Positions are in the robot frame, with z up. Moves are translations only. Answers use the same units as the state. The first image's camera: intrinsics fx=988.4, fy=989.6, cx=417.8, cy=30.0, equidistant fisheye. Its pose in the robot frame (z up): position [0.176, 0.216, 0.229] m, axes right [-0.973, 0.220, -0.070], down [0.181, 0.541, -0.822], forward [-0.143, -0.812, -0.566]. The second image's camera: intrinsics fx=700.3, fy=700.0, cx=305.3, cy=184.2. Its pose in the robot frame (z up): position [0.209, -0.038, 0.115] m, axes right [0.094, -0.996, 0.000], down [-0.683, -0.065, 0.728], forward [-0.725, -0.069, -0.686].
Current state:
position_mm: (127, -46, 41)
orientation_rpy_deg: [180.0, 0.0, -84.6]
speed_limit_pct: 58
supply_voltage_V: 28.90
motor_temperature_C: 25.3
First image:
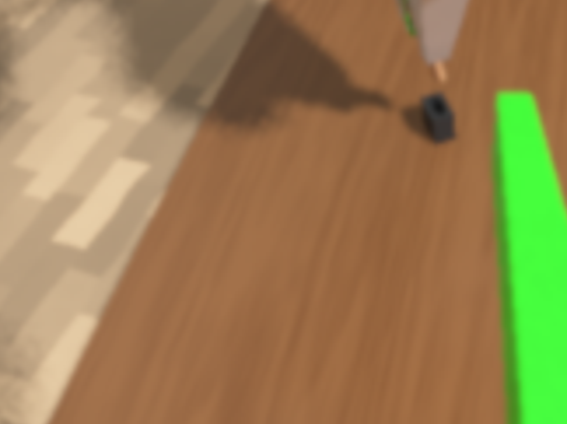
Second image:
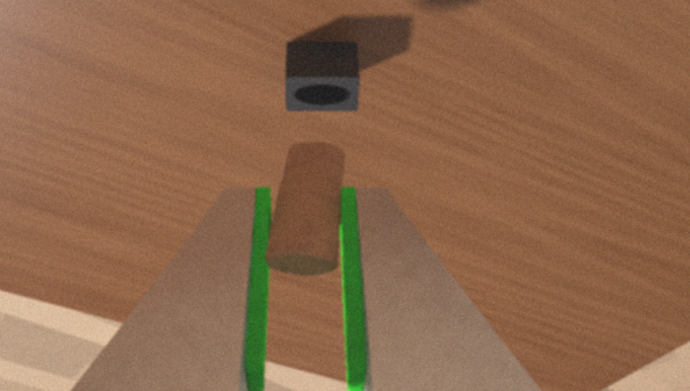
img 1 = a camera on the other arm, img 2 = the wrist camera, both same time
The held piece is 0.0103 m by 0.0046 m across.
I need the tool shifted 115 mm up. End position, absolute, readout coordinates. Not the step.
(127, -46, 156)
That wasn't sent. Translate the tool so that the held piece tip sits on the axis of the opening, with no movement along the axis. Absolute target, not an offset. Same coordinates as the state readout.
(128, -47, 41)
